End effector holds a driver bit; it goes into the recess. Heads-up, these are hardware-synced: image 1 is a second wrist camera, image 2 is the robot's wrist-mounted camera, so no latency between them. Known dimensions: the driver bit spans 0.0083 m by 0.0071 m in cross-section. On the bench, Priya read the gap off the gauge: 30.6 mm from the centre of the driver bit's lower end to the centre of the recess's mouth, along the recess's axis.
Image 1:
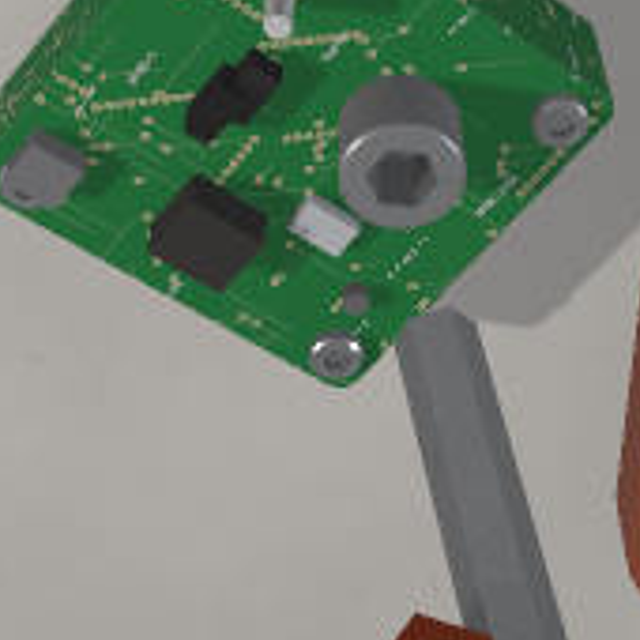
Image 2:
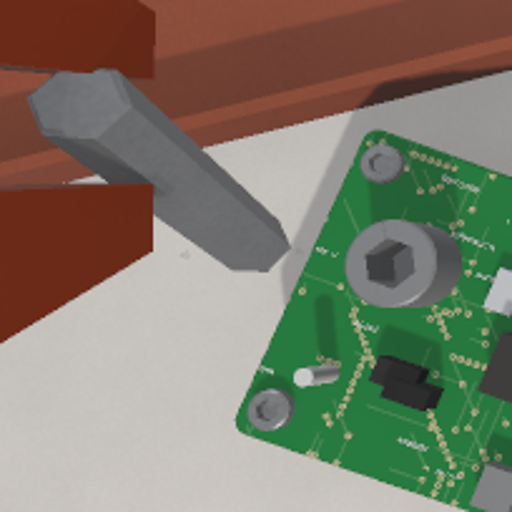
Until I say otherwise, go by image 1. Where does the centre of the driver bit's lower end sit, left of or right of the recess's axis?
Right
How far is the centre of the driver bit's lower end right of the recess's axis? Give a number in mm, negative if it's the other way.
2
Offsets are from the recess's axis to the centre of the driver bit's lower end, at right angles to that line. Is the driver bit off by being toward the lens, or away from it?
Toward the lens, 3 mm.
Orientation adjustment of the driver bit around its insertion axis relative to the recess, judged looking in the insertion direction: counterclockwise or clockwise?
clockwise
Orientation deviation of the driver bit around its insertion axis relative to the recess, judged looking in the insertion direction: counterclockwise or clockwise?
counterclockwise
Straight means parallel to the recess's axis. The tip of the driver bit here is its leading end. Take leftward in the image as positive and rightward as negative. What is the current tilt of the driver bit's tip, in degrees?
9°
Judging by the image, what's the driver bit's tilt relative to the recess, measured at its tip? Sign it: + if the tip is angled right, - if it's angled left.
-9°
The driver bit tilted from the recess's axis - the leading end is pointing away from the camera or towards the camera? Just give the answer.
Towards
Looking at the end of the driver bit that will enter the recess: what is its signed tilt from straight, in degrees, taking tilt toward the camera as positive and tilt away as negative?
15°
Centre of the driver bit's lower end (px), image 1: [434, 330]
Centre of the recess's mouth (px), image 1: [402, 179]
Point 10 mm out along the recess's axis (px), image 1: [405, 231]
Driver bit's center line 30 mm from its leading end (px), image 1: [508, 607]
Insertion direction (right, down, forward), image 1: [-0.10, -0.51, 0.86]
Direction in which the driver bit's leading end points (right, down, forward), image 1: [-0.25, -0.70, 0.67]
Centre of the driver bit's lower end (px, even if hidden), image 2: [257, 246]
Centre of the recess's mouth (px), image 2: [390, 263]
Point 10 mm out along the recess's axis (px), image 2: [360, 260]
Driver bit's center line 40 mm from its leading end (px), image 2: [112, 128]
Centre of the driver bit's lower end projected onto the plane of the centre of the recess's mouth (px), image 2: [368, 256]
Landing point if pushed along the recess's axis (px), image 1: [421, 156]
